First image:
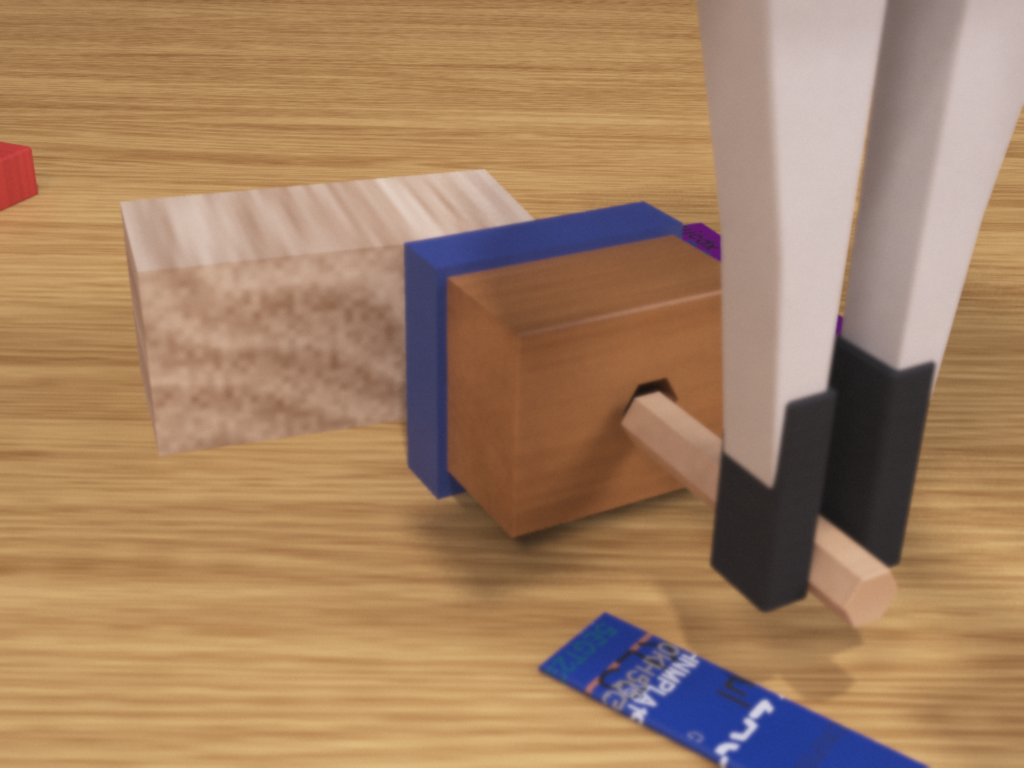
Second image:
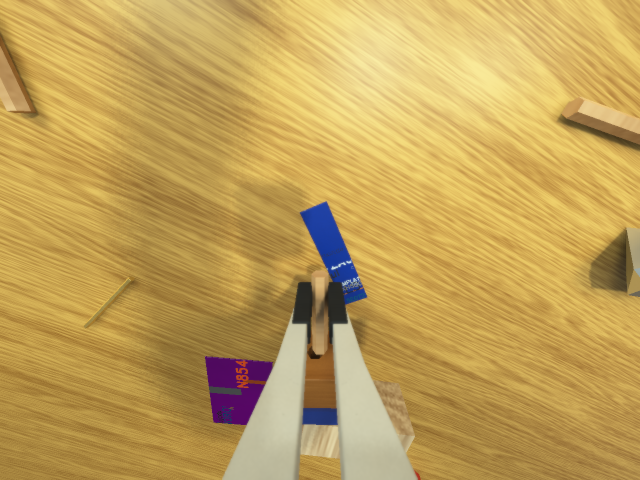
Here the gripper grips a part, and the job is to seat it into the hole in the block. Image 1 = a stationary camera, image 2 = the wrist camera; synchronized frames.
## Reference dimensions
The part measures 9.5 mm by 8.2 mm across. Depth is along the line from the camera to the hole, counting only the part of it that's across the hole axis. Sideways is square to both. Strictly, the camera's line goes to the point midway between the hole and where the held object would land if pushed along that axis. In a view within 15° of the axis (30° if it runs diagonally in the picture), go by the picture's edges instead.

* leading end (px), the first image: x=644, y=416
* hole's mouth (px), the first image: x=650, y=407
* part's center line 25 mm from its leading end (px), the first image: x=736, y=490
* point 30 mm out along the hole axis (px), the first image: x=762, y=492
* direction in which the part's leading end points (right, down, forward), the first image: [-0.48, -0.43, 0.77]
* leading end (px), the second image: x=319, y=349
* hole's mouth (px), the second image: x=315, y=352
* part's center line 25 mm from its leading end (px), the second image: x=319, y=317
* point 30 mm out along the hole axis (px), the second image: x=314, y=314
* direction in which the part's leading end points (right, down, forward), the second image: [0.00, 0.93, 0.37]
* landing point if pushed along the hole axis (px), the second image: x=320, y=352
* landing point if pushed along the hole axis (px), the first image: x=636, y=409

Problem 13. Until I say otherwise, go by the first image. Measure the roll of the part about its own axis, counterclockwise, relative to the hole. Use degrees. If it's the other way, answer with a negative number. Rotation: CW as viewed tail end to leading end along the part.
1

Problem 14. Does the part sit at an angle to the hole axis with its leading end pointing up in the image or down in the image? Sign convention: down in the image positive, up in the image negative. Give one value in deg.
-1

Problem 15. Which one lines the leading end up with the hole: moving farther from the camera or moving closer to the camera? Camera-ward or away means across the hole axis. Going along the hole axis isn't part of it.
farther

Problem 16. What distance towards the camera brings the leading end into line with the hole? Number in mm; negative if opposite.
-2.3

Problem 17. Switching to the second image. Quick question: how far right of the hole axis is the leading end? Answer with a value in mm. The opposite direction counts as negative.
2.9

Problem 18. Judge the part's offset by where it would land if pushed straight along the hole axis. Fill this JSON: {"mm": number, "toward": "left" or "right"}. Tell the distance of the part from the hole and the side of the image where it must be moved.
{"mm": 2.9, "toward": "left"}
